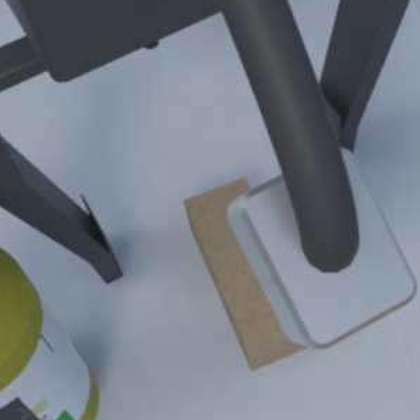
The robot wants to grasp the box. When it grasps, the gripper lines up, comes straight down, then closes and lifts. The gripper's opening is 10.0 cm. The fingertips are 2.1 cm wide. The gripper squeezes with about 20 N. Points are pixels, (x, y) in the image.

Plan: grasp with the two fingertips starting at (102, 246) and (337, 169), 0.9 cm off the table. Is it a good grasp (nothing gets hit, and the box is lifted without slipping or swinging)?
Yes
